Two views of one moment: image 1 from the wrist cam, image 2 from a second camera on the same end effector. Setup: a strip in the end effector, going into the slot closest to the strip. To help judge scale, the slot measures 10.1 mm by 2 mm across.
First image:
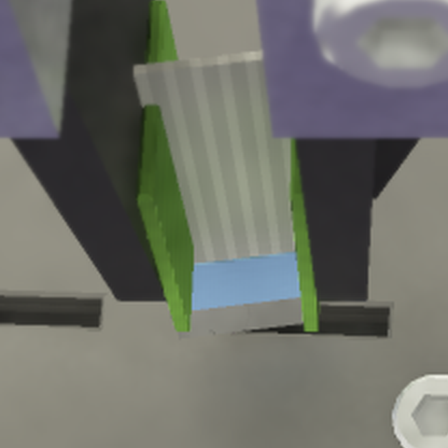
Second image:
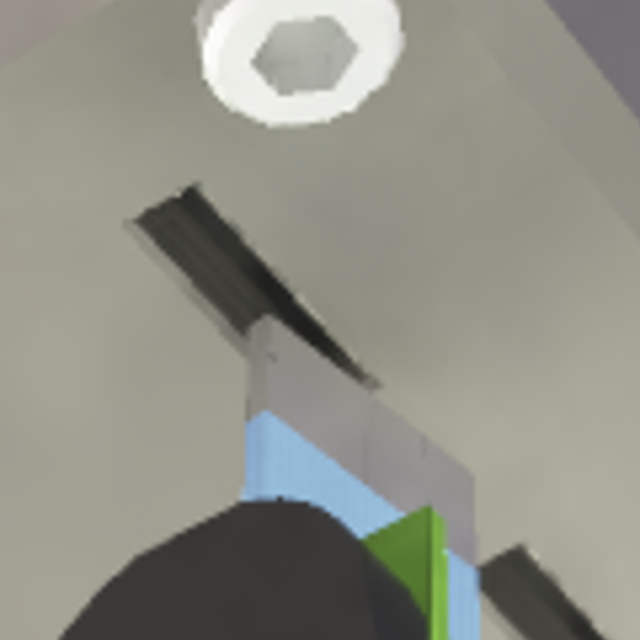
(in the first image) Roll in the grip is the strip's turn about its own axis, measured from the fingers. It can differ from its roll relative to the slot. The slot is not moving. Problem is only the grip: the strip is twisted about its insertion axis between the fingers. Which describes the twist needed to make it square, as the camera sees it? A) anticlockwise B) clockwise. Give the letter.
B
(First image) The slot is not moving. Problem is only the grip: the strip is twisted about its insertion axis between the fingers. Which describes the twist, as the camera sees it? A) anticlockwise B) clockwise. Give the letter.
A
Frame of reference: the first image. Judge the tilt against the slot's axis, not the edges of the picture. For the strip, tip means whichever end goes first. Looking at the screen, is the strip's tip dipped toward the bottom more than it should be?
Yes
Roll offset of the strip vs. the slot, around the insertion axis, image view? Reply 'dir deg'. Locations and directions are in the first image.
ccw 12
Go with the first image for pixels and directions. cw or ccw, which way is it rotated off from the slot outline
ccw
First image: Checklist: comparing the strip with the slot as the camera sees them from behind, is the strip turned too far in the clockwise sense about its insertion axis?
No
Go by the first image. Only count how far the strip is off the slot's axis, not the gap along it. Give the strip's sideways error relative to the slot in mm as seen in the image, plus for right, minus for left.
-4.1 mm
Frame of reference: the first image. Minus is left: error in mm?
-4.1 mm
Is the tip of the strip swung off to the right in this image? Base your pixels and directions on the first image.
No.
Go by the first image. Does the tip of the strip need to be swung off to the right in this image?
Yes.
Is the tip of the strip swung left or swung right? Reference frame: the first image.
It's swung left.
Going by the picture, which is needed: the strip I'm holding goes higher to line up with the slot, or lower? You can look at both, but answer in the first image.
higher
